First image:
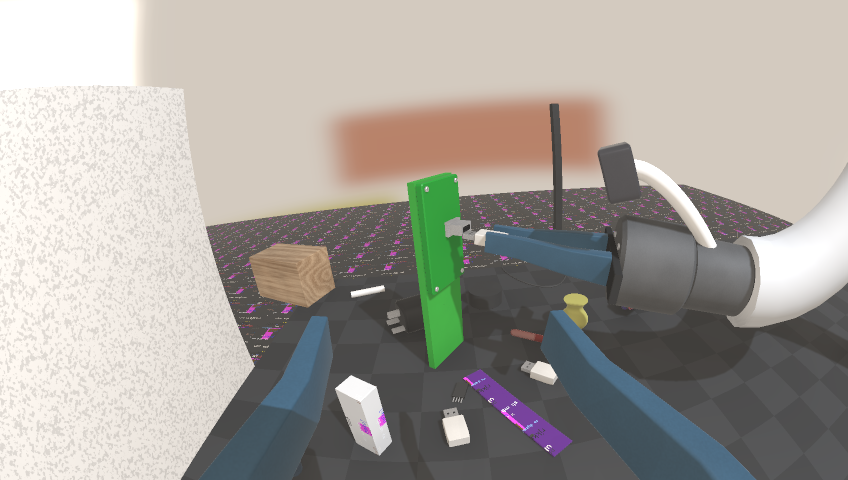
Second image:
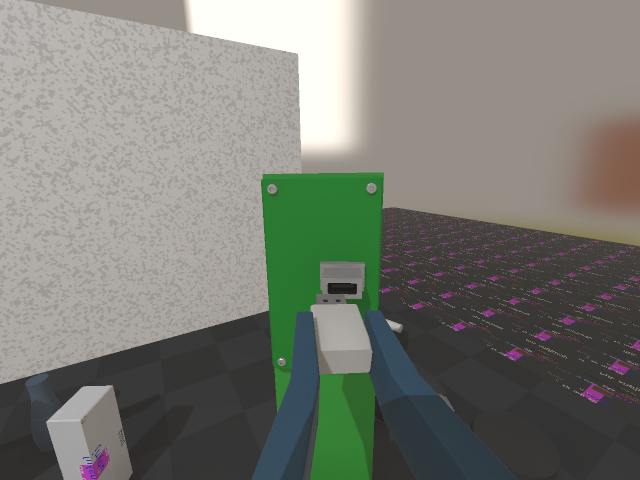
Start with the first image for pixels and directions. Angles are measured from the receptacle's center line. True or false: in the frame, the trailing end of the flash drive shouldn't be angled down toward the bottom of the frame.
True
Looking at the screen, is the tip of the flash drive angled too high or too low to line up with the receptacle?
Too high
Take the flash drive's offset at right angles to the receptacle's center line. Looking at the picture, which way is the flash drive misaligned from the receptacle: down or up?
Down
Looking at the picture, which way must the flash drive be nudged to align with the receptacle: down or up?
Up
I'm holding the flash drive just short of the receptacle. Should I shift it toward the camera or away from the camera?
I should shift it away from the camera.
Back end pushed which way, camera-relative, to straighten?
Toward the camera.
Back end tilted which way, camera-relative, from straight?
Away from the camera.
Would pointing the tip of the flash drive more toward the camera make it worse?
Yes
